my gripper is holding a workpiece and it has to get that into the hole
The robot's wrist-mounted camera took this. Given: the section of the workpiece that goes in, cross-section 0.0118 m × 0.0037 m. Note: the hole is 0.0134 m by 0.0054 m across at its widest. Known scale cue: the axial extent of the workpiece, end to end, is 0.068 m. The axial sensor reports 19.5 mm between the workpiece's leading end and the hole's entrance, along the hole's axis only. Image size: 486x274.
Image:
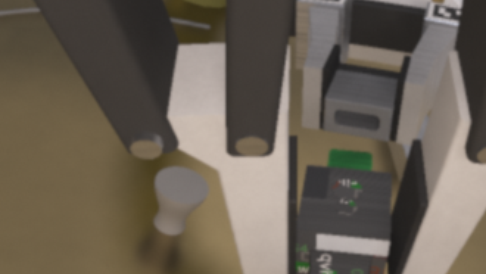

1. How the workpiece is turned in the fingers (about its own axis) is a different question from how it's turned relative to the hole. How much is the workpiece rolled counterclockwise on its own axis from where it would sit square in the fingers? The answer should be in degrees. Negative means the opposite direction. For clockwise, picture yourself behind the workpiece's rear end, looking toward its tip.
0

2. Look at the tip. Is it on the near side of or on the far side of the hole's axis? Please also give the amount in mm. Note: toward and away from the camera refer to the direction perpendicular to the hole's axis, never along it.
near side, 1.4 mm

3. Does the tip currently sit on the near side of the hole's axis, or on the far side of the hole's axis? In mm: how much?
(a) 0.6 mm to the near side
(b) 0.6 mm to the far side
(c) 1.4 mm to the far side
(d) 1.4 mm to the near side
d

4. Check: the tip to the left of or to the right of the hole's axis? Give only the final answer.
right

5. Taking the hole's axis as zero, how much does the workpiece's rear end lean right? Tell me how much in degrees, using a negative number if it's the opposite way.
+7

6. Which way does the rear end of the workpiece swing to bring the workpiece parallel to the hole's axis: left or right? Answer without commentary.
left

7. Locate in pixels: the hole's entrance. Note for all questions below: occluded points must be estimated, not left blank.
(356, 120)

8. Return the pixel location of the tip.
(350, 155)

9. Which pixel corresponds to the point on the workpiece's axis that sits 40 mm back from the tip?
(340, 261)

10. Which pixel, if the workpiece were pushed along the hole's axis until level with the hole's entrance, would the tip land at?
(362, 118)
